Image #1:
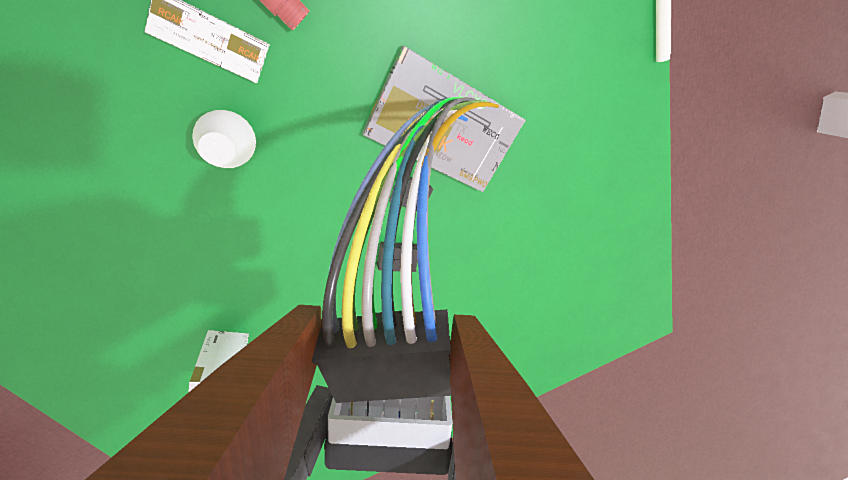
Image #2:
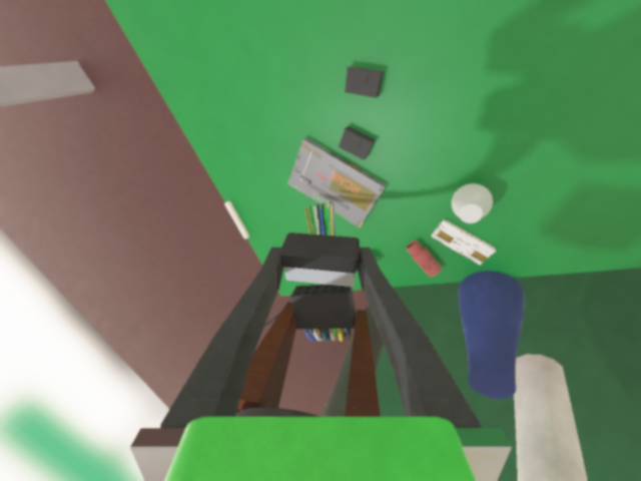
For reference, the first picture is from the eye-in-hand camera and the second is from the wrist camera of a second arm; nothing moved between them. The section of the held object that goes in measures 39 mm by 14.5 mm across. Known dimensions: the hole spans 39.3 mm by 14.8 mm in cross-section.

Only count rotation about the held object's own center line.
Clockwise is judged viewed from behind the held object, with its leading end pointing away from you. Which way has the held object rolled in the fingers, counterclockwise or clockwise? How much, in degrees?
2° counterclockwise
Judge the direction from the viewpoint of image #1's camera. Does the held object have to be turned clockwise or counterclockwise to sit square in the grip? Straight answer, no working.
clockwise
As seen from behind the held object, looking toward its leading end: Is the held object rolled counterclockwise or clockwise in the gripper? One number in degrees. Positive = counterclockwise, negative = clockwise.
2
